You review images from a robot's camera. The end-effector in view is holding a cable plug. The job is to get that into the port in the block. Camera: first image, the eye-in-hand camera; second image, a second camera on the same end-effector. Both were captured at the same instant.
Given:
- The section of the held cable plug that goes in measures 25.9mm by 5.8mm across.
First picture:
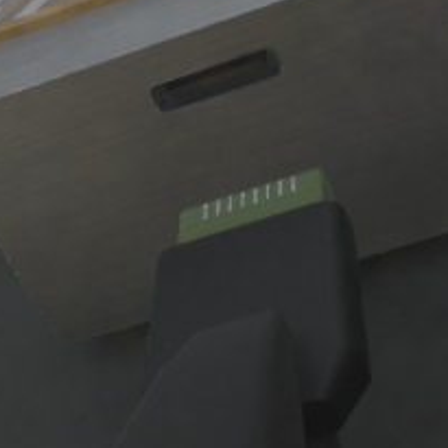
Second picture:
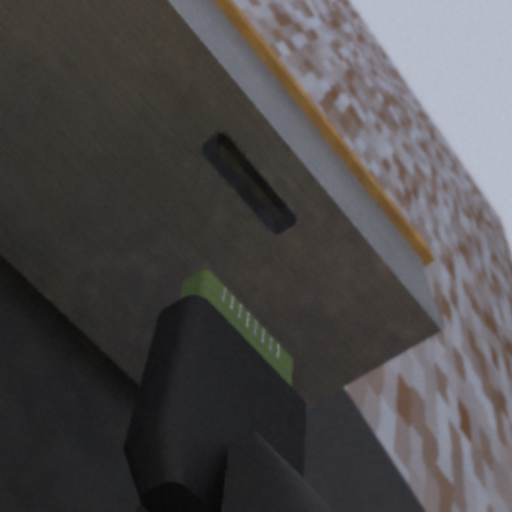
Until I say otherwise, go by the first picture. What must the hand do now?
Tilt the cable plug's rear end 3 degrees to the left and 5 degrees nearer to the camera, pivoting on its tip. Move the cable plug 10 mm to the left and 3 mm nearer to the camera. Then slide it straight in.

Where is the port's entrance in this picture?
(215, 80)

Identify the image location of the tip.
(255, 200)

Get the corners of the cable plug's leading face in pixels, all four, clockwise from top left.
(178, 210), (322, 165), (333, 190), (192, 234)

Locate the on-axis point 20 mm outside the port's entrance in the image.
(205, 137)

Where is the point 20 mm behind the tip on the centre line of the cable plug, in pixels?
(254, 293)

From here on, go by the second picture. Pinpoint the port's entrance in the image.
(250, 185)

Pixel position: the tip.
(239, 321)

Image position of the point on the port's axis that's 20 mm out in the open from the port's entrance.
(249, 236)

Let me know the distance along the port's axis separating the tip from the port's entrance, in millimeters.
32 mm

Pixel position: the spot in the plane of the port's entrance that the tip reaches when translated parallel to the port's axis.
(242, 227)

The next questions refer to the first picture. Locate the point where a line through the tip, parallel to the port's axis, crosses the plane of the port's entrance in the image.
(263, 100)
